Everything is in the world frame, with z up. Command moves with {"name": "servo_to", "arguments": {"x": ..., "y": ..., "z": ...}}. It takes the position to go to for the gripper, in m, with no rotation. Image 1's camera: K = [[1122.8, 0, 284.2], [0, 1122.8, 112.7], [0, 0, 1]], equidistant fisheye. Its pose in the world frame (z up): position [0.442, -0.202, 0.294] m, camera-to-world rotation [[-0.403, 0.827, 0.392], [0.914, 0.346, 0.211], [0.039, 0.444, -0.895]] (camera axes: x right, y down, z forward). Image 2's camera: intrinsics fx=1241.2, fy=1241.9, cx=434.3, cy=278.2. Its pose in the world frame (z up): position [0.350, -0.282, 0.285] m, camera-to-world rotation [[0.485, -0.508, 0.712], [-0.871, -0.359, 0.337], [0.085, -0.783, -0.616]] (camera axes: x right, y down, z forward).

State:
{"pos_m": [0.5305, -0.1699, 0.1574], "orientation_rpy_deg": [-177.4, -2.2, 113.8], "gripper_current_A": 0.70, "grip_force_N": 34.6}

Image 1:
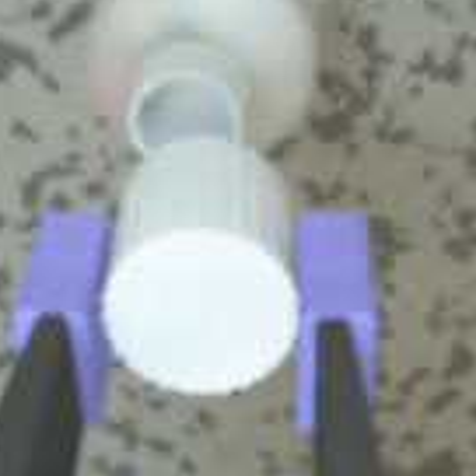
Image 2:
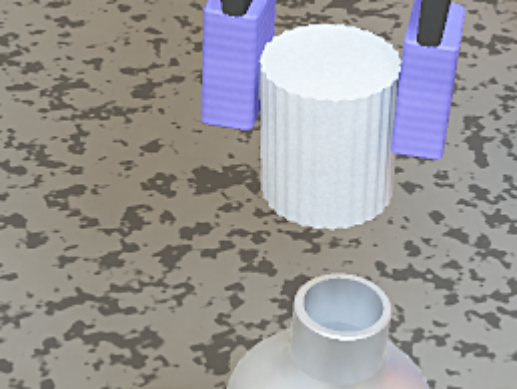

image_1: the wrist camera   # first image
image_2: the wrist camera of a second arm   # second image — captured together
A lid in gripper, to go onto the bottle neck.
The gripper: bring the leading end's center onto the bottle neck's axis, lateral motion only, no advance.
{"name": "servo_to", "arguments": {"x": 0.5319, "y": -0.1763, "z": 0.1569}}
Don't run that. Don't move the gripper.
{"name": "servo_to", "arguments": {"x": 0.5305, "y": -0.1699, "z": 0.1574}}
